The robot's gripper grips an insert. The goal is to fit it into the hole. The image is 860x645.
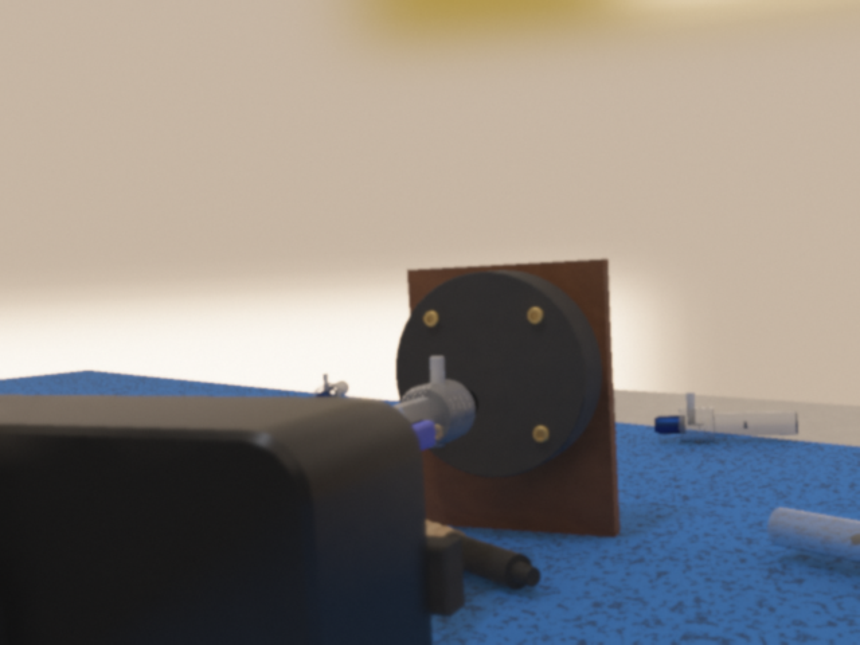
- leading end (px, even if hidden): [463, 403]
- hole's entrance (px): [463, 403]
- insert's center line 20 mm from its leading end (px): [437, 413]
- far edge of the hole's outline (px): [450, 408]
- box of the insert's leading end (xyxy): [453, 392, 473, 414]
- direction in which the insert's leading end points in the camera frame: [0.42, -0.06, 0.91]
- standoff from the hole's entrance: 27.6 mm
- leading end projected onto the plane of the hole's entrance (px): [496, 392]

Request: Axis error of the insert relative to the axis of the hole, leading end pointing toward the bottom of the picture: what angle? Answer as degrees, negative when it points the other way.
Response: 0

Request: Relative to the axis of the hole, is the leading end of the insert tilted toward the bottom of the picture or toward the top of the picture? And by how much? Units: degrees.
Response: 0°

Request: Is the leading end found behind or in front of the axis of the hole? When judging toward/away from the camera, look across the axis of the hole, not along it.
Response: in front
